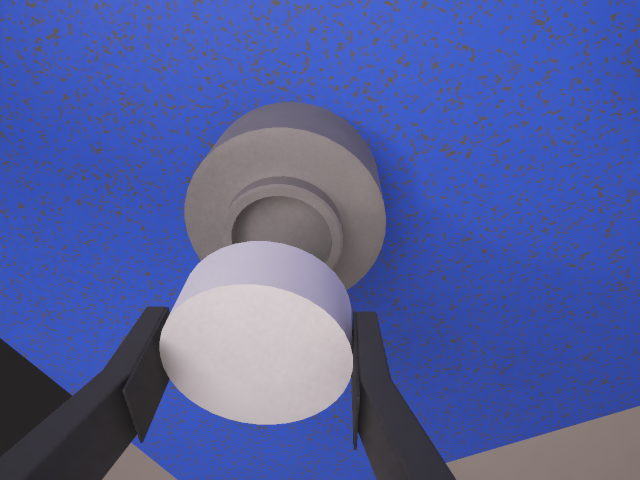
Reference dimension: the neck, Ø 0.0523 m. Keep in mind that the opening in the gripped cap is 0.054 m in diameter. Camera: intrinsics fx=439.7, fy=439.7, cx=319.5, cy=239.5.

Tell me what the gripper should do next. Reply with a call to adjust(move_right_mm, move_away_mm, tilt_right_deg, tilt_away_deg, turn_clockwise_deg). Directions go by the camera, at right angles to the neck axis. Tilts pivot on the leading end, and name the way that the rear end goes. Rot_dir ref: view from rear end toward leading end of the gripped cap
adjust(-0.3, -1.9, 0, 0, 0)
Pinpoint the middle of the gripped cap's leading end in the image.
[267, 312]
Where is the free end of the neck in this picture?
[281, 241]
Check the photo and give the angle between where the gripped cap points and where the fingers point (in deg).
0 degrees
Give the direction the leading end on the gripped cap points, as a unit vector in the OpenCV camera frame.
[0.04, -0.51, 0.86]
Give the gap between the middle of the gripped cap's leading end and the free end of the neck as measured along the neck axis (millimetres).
43.9 mm
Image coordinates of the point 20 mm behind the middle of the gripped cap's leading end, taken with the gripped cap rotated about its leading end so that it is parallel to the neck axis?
[257, 355]
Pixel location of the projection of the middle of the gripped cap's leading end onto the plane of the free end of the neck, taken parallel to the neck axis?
[281, 245]
